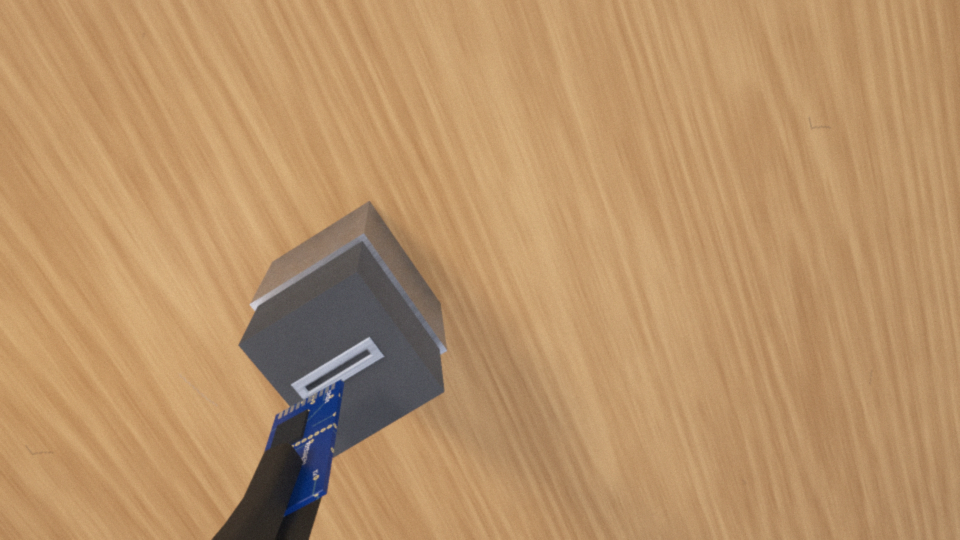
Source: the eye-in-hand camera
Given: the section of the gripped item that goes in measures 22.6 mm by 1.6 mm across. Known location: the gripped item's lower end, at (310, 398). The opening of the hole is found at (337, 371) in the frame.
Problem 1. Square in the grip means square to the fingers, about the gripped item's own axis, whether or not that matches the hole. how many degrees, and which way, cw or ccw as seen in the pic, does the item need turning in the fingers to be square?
2.6° cw
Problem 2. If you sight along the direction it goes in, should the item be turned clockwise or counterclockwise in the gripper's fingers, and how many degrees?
Clockwise, 2.6 degrees
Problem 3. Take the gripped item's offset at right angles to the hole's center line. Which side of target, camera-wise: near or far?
Far.
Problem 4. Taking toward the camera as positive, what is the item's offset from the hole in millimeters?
-5 mm
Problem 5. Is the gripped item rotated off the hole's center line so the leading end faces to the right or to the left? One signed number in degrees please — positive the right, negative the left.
0.0
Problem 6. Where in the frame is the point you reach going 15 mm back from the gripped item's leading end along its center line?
(303, 426)
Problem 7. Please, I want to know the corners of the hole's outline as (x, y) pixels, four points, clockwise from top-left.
(304, 387), (366, 350), (370, 355), (308, 392)
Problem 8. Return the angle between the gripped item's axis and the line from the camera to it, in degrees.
30.6
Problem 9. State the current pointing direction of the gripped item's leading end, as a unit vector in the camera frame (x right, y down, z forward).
[-0.11, -0.33, 0.94]
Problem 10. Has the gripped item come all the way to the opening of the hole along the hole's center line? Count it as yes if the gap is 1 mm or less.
no
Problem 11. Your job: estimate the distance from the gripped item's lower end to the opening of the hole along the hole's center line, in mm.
10
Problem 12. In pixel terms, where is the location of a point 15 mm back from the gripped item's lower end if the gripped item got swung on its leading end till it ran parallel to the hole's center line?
(303, 426)
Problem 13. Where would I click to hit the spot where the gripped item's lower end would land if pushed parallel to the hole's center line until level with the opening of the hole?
(314, 381)
